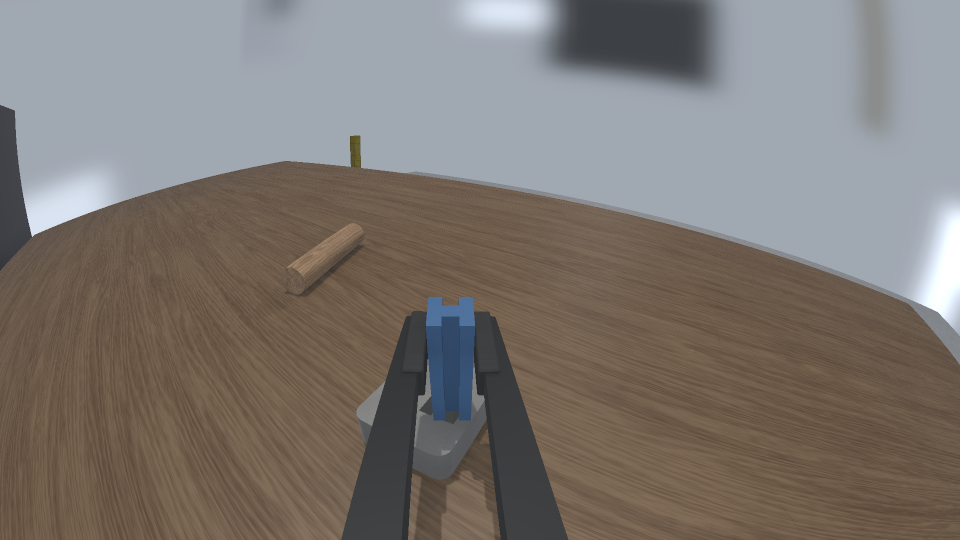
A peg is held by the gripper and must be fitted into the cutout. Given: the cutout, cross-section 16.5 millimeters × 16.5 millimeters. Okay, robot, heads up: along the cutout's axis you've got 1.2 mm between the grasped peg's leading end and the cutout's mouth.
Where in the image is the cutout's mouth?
(445, 405)
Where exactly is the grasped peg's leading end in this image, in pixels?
(452, 406)
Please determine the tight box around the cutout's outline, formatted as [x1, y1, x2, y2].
[419, 388, 470, 423]
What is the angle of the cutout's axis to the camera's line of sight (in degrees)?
43
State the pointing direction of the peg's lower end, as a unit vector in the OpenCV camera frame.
[-0.04, 0.86, 0.52]
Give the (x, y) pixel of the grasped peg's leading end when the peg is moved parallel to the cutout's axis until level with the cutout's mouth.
(452, 407)
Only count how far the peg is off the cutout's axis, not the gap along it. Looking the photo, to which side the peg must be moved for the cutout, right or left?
Left
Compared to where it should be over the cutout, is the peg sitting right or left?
right
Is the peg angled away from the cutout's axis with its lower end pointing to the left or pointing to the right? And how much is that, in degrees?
1° right
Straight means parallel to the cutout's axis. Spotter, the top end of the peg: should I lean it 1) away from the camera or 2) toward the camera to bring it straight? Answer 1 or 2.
1
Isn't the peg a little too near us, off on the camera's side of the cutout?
Yes
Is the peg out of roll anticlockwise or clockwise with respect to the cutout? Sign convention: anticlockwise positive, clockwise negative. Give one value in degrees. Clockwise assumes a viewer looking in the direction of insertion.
28
